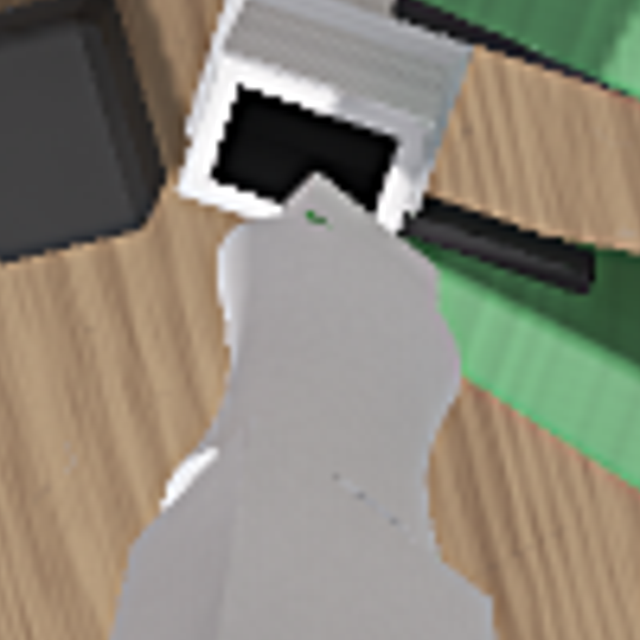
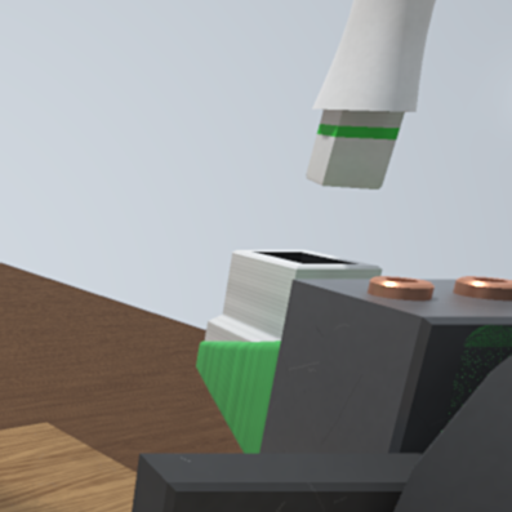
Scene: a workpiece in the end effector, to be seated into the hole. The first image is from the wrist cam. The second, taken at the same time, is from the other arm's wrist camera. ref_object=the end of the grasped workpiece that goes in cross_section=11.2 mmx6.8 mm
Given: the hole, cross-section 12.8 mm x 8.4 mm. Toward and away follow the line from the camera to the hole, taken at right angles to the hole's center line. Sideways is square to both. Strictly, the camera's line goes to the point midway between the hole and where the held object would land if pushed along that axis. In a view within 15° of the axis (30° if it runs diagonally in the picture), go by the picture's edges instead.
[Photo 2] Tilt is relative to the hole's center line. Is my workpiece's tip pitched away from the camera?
Yes.

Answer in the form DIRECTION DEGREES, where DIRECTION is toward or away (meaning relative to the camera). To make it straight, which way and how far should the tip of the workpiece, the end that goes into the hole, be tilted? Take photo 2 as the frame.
toward 3

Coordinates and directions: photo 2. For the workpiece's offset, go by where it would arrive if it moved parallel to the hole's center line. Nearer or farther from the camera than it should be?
nearer

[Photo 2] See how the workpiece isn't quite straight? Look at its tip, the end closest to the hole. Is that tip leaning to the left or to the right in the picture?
Left

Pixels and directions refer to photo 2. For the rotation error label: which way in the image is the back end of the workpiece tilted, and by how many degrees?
Right, 4°

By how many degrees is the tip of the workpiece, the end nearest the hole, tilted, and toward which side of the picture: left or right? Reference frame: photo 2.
4° to the left

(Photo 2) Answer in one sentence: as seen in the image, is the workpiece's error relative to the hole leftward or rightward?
Its error is rightward.

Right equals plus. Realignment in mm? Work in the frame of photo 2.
-3 mm

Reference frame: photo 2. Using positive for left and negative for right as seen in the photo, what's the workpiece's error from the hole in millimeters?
-3 mm
